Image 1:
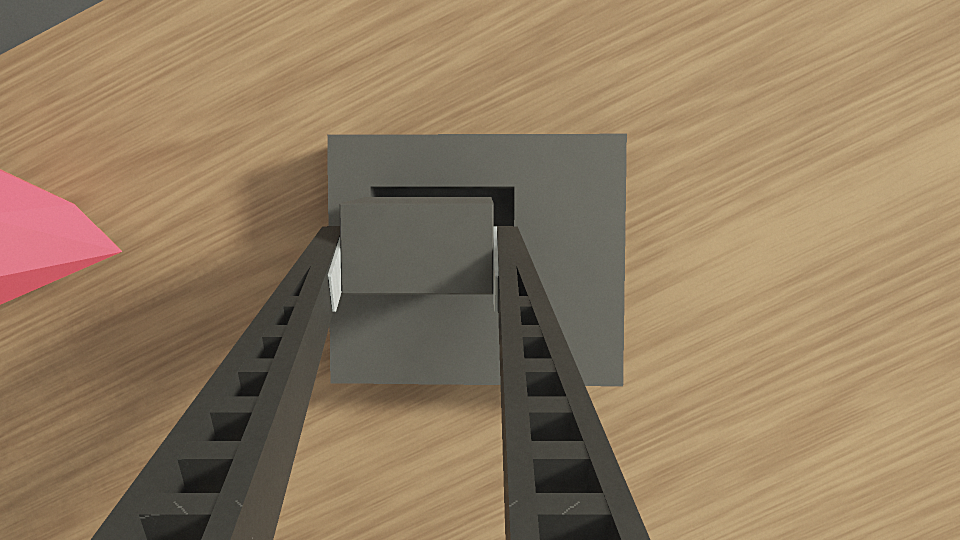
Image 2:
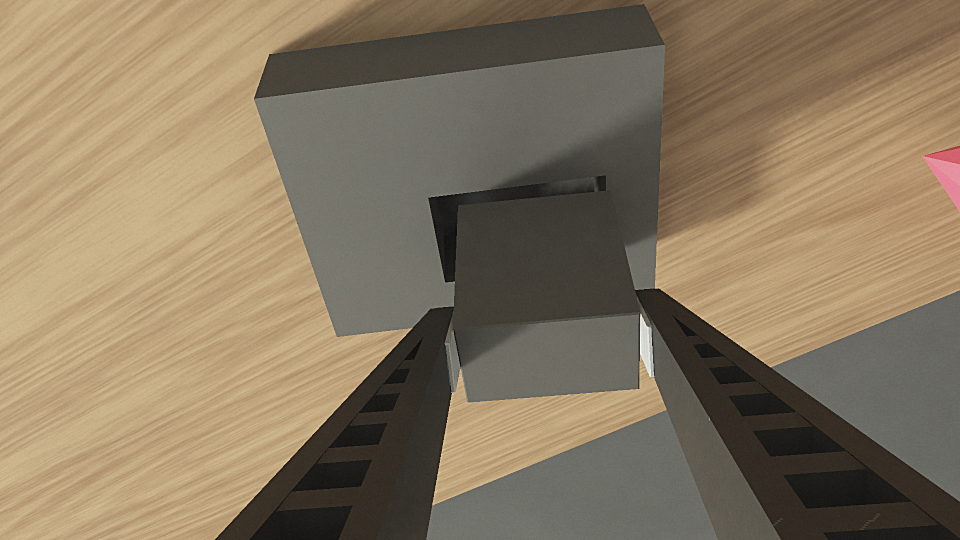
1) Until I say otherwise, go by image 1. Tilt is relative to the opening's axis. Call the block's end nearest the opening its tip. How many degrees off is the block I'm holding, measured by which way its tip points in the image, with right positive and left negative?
-2.5°
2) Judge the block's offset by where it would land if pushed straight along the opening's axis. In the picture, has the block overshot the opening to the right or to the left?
It has overshot to the left.
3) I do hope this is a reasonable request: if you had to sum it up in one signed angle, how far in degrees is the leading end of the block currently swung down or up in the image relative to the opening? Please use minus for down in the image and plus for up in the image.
+3.1°
